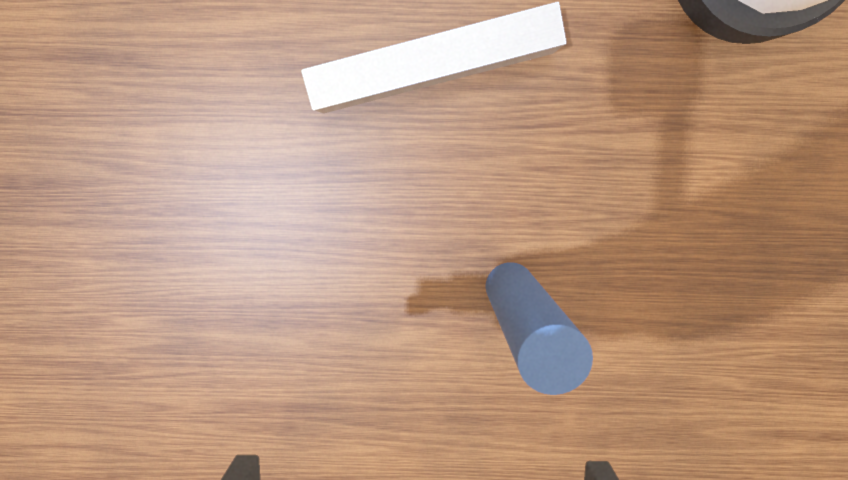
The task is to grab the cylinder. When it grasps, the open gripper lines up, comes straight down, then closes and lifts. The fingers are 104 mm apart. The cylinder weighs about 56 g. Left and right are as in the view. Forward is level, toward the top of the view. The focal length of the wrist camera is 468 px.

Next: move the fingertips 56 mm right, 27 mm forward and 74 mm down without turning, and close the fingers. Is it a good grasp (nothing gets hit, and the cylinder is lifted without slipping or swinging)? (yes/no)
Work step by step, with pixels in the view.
Open fingertips: [431, 311] and [654, 314]
Their height above the table: 56 mm
Way in: clear.
The fingers overlap it by 43 mm from their tips.
Width at the pads: 29 mm
Once gripped, the pads press on it head-on.
Weight: about 56 g
Center of mass: [527, 315], 4 mm horizontally from the middle of where it's gripped
The pads can hold that.
Answer: yes

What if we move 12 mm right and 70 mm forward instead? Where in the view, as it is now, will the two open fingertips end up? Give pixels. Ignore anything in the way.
[286, 258] and [641, 264]

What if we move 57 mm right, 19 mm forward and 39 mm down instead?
[435, 361] and [699, 366]

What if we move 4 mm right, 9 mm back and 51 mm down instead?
[311, 408] and [551, 413]
